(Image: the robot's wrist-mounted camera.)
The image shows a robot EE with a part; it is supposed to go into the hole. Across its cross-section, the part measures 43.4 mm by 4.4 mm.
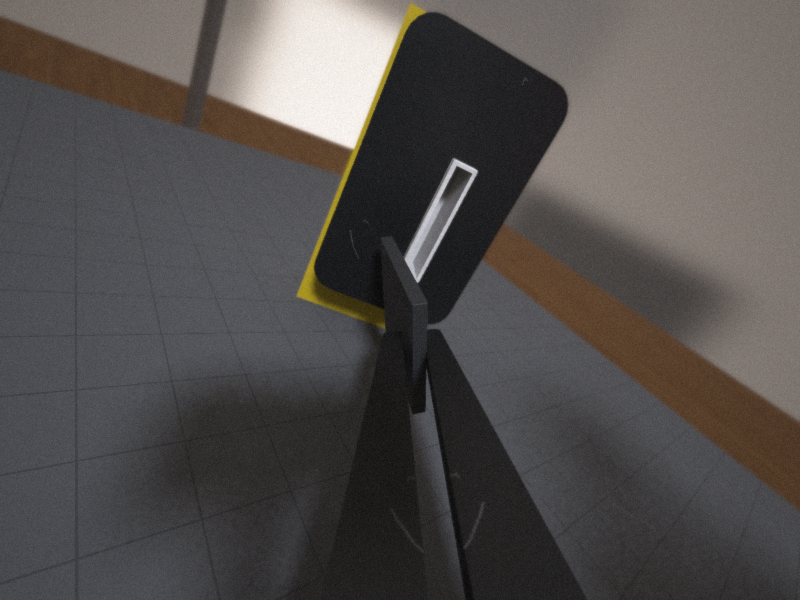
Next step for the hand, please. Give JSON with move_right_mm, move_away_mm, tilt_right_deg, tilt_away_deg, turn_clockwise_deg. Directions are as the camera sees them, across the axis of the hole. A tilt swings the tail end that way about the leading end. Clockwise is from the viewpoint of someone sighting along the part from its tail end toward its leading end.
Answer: {"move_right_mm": 22.3, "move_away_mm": -19.0, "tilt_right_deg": -9, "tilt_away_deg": -7, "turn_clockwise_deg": 27}
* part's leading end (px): x=388, y=287
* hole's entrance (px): x=435, y=226
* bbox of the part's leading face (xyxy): [380, 235, 395, 331]
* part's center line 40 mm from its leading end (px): x=415, y=353
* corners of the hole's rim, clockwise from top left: x=456, y=165, x=472, y=173, x=416, y=279, x=401, y=273
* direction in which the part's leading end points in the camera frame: [-0.23, -0.52, 0.82]
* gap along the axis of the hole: 4.7 mm
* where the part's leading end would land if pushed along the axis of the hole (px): x=388, y=282
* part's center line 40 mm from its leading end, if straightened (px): x=391, y=346
